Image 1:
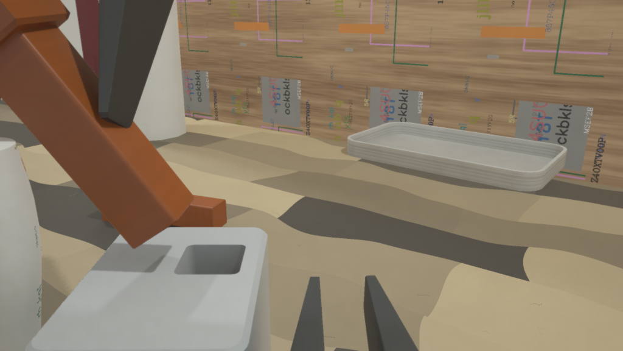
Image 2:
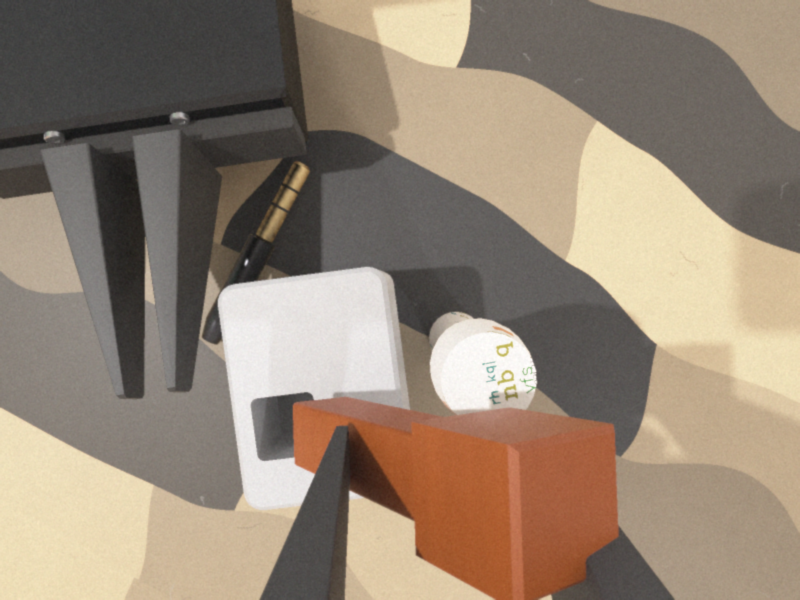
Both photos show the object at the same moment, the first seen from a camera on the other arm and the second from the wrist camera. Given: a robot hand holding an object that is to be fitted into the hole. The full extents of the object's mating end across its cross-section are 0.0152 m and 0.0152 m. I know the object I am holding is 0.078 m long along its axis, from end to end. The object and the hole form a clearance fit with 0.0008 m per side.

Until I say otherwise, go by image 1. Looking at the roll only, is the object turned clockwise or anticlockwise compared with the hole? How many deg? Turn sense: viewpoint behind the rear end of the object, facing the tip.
Clockwise, 6°

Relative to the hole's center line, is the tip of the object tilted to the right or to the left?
Right

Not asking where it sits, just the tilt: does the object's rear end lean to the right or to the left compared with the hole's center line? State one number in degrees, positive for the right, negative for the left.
-33

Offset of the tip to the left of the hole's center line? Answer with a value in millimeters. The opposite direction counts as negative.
11.0

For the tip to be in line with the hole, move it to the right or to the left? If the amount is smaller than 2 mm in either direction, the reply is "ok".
Right

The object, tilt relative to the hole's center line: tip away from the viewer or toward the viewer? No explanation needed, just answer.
Toward

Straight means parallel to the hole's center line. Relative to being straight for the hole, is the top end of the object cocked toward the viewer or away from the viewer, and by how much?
Away from the viewer, 11°

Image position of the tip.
(165, 222)

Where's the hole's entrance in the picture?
(211, 258)

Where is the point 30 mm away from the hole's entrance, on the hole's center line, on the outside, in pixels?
(204, 150)

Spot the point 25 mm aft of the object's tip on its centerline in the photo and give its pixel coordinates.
(101, 145)

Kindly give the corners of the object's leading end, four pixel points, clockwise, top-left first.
(155, 223), (196, 196), (177, 221), (132, 250)

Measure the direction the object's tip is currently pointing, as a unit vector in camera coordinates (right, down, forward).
[0.57, 0.79, 0.25]

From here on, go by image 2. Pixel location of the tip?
(321, 430)

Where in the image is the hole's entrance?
(285, 426)

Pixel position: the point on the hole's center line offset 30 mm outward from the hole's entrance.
(256, 459)

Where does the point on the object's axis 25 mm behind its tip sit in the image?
(374, 447)

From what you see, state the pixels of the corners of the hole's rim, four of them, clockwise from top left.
(249, 399), (312, 391), (321, 454), (258, 462)

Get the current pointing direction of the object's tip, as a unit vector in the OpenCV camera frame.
[-0.55, 0.03, 0.84]

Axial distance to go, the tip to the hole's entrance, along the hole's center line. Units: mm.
10.6 mm

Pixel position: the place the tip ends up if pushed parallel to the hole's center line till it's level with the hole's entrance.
(327, 420)

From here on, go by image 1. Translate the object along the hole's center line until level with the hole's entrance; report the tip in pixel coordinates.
(169, 259)
